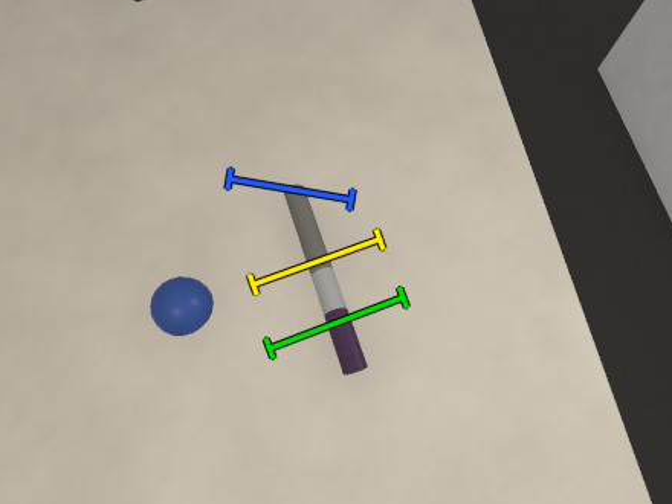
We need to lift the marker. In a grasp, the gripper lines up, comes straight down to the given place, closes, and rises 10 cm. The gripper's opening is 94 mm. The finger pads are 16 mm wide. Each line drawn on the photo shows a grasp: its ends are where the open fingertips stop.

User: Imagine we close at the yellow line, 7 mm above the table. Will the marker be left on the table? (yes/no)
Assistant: no
